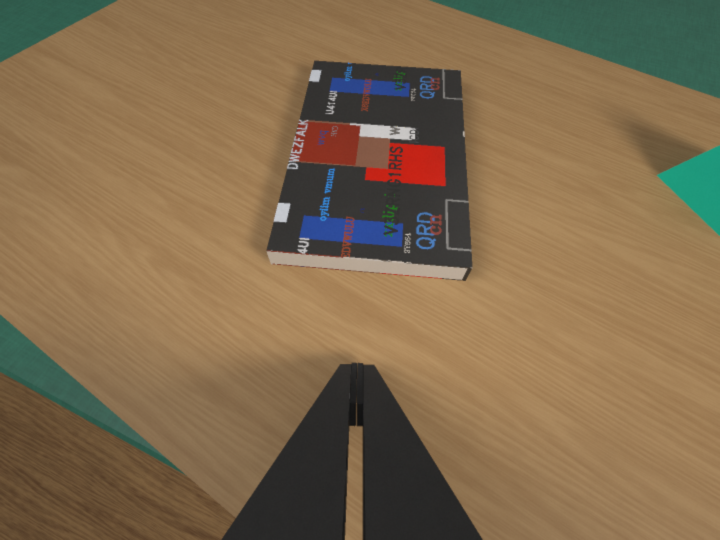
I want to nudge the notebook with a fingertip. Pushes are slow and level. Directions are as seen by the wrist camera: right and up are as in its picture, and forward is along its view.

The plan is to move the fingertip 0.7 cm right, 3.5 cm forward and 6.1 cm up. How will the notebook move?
It slides along with almost no turn.

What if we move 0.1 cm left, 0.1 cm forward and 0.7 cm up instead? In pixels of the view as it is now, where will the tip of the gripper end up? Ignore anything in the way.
[354, 354]

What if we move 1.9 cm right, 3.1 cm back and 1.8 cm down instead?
[413, 451]
